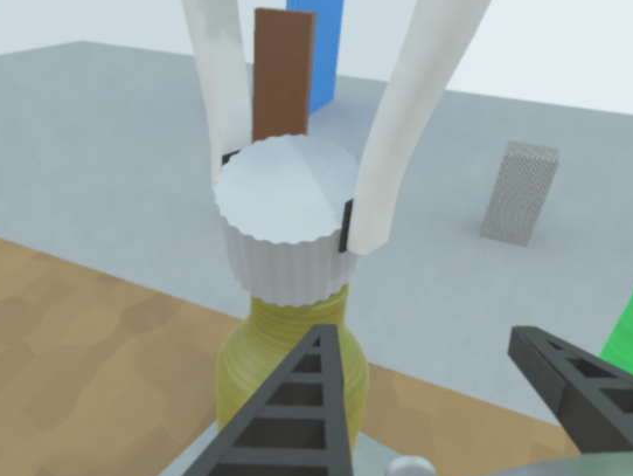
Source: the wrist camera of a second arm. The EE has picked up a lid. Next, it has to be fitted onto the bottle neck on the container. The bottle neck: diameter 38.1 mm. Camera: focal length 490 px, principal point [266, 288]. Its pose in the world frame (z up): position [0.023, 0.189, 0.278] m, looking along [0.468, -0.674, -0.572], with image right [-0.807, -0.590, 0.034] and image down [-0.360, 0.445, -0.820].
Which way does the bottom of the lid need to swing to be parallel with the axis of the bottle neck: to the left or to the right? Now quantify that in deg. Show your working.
Bottom at [292, 252]
30 mm back along its center line: [290, 188]
If it were straight, that would be at [299, 168]
The difference has a component of 7.0 px to the left
At about 3.31 px/mm, that's 7.0 / 3.31 = 2.1 mm
Its top leans asin(2.1 / 30) = 4° that way, so its bottom points to the right
=> Left, 4 degrees

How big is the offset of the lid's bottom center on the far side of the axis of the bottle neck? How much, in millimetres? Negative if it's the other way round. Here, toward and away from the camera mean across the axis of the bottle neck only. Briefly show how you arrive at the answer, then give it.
Bottom at [292, 252], bottle neck at [300, 278]
Gap along the axis ≈ 18.1 mm
Pushed straight on, it lands at [289, 294]
Its miss has a component of 17.7 px nearer to the camera
Scale that way ≈ 1.51 px/mm
Offset = 17.7 / 1.51 = 11.7 mm
=> -11.7

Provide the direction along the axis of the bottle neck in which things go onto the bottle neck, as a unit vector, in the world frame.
[0.00, 0.00, -1.00]

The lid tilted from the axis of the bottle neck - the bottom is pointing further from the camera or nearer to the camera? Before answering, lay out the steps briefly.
If it were straight, the lid would be seen about 60° from end-on
It's seen about 38° from end-on
Its top leans 60 - 38 = 22° nearer to the camera, so its bottom points further from the camera
=> Further

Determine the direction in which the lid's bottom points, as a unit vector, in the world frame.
[0.13, -0.35, -0.93]

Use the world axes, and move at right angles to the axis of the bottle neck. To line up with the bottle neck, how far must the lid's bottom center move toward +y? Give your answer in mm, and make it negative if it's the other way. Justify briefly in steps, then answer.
Move to the right ≈ 3.4 mm, along [-0.86, -0.51, 0.00]
Move further from the camera ≈ 11.8 mm, along [0.51, -0.86, 0.00]
y: 3.4 × -0.51 + 11.8 × -0.86 = -11.9 mm
=> -11.9

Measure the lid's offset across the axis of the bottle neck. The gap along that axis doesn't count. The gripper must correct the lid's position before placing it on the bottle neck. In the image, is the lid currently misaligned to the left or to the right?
To the left

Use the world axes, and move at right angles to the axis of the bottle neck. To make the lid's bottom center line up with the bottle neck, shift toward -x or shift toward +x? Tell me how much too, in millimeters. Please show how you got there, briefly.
Move to the right ≈ 3.4 mm, along [-0.86, -0.51, 0.00]
Move further from the camera ≈ 11.8 mm, along [0.51, -0.86, 0.00]
x: 3.4 × -0.86 + 11.8 × 0.51 = 3.1 mm
=> +x, 3.1 mm
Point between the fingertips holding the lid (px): [292, 217]
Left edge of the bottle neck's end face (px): [253, 274]
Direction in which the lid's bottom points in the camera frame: [0.07, 0.56, 0.83]
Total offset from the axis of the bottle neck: 12.3 mm
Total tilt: 22 degrees
